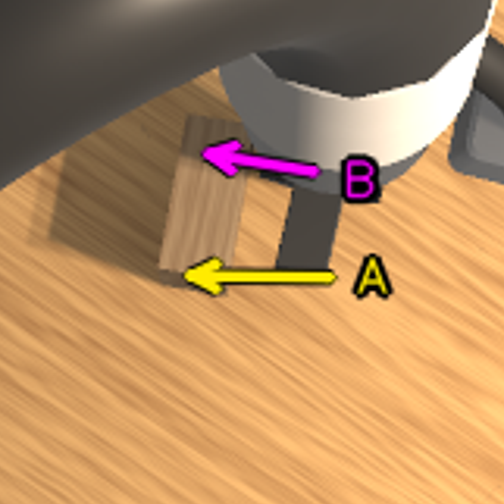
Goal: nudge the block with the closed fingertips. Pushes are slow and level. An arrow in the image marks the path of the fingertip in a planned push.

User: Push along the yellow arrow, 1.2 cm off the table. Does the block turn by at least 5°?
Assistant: Yes
